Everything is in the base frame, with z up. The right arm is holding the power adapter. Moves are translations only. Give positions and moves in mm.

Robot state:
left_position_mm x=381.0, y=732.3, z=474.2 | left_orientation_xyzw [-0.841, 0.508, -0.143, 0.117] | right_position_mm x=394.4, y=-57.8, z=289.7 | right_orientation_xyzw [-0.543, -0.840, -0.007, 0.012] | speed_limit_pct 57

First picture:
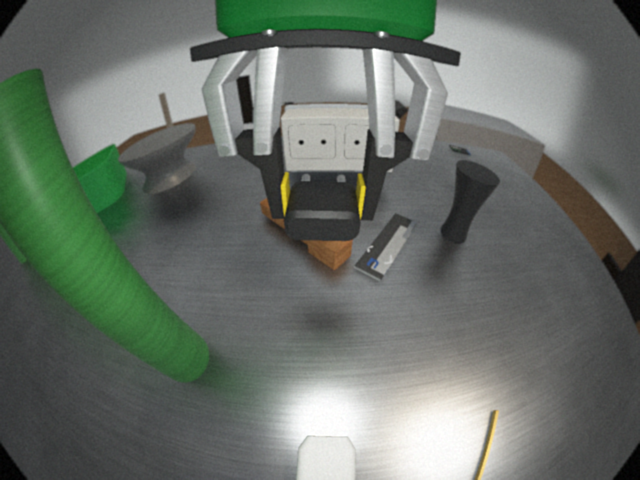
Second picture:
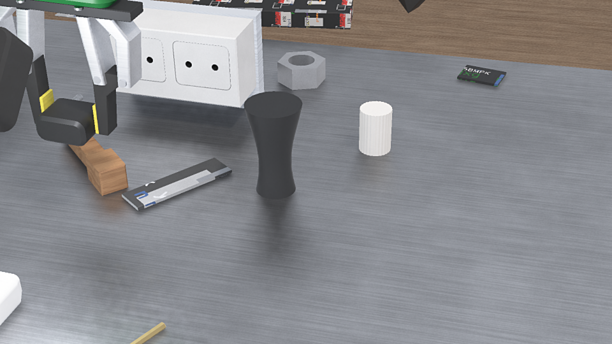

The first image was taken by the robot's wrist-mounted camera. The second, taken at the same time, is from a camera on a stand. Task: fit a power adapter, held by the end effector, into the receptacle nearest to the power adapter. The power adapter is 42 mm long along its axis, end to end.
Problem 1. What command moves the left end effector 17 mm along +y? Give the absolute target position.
x=381.0, y=749.3, z=474.2
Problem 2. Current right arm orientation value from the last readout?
[-0.543, -0.840, -0.007, 0.012]
